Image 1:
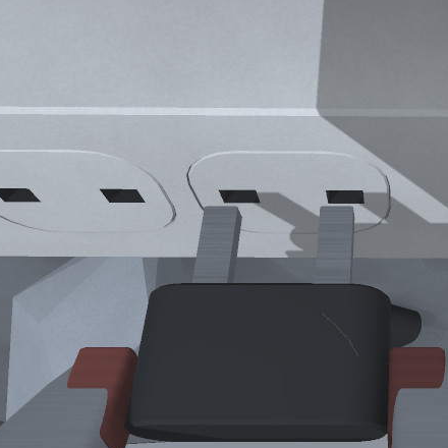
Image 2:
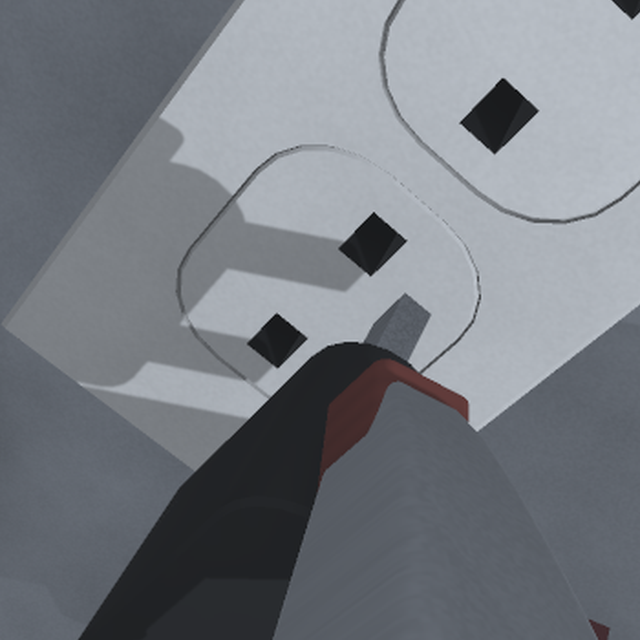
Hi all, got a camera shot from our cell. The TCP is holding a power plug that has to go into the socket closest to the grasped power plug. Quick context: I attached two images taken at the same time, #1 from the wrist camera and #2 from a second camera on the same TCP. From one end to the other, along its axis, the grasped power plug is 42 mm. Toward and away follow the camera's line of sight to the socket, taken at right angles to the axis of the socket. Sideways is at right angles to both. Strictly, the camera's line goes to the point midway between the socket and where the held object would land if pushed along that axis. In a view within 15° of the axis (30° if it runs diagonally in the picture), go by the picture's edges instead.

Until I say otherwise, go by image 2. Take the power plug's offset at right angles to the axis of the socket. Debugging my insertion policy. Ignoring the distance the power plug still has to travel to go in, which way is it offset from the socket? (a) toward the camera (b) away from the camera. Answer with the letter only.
b
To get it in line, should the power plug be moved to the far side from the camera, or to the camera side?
To the camera side, 1.0 mm.
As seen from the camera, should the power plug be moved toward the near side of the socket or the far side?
near
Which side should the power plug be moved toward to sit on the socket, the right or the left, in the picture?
left
